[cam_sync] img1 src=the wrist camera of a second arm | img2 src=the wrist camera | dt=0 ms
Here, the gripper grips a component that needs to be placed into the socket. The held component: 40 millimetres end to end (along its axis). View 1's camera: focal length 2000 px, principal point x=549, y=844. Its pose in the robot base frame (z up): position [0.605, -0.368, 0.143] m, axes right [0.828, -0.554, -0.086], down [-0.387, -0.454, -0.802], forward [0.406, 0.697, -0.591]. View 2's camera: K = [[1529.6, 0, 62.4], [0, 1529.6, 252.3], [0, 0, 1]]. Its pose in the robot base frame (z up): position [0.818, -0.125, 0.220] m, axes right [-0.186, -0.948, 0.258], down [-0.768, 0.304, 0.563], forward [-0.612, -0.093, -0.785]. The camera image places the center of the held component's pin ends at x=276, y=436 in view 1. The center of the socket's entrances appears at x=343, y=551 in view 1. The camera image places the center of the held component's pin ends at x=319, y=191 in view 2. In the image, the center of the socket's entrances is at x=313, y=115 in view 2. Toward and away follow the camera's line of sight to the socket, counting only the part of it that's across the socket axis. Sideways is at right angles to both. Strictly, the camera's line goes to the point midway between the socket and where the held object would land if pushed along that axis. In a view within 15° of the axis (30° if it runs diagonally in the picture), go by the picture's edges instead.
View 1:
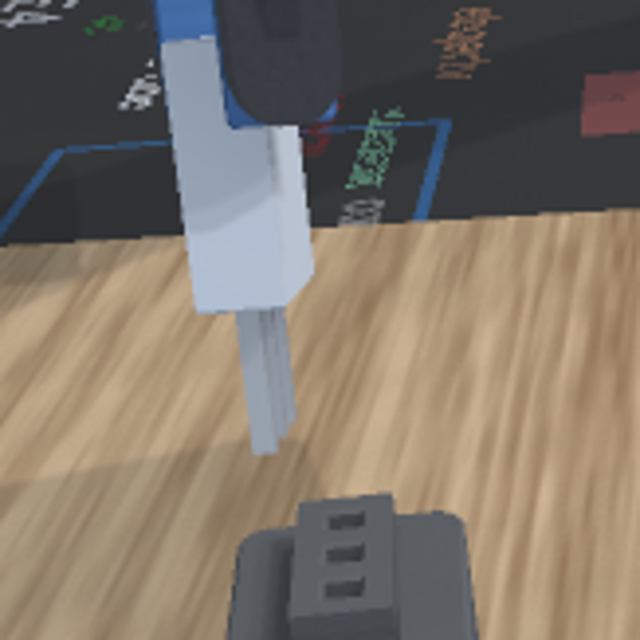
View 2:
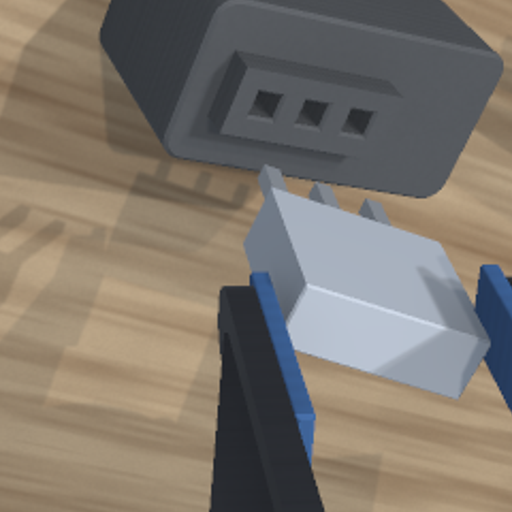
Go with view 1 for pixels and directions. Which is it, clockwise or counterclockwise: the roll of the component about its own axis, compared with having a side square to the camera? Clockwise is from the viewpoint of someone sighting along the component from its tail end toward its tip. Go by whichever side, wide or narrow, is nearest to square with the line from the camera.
clockwise

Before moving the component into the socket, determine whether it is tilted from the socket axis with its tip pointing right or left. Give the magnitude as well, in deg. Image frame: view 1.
3° left

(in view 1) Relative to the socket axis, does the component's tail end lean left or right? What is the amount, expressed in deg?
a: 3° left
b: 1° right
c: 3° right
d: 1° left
c

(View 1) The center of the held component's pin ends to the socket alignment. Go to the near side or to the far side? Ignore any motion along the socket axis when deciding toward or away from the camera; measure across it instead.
near side

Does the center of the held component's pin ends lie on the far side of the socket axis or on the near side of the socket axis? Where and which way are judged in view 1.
far side

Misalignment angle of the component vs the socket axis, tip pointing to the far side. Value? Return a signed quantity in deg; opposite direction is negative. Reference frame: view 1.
-13

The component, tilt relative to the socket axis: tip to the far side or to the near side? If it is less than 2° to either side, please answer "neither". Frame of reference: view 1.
near side

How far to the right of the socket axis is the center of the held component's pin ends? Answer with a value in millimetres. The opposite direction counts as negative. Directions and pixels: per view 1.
-5.0

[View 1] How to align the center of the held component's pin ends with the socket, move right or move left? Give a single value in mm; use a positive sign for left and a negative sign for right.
-5.0

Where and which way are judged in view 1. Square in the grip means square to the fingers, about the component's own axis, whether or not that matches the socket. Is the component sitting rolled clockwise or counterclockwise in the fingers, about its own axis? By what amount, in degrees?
21° clockwise
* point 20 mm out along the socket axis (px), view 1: x=314, y=381
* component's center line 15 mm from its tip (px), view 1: x=258, y=292
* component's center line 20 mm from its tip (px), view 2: x=349, y=261
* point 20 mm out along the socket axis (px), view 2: x=369, y=187
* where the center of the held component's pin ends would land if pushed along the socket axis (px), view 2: x=284, y=143
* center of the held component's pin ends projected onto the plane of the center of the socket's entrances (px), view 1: x=296, y=546

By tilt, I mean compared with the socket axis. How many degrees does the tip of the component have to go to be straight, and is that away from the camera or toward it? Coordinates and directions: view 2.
12°, toward the camera

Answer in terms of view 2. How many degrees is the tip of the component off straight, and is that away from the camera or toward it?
12°, away from the camera
